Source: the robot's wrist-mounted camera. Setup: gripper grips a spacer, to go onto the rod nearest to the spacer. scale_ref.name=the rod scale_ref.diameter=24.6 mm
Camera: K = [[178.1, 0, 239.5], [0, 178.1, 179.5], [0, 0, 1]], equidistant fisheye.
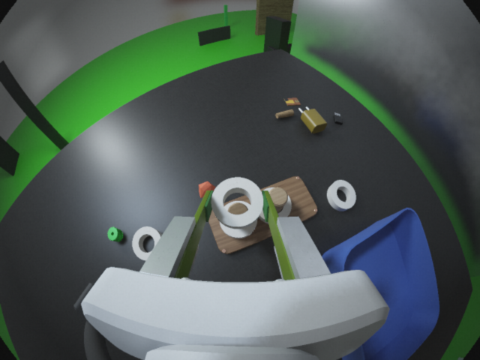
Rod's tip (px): [238, 212]
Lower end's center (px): [237, 205]
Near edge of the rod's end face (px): [238, 221]
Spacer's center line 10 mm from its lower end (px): [237, 201]
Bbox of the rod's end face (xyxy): [228, 203, 247, 221]
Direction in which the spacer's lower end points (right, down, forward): [0.00, 0.44, 0.90]
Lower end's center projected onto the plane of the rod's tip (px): [237, 211]
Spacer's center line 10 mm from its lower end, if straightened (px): [237, 201]
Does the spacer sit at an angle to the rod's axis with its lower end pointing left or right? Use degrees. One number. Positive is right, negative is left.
0
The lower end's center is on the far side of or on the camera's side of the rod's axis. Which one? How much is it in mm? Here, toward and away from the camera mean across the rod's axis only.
1.0 mm to the far side
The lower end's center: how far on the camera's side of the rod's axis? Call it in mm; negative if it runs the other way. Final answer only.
-1.0
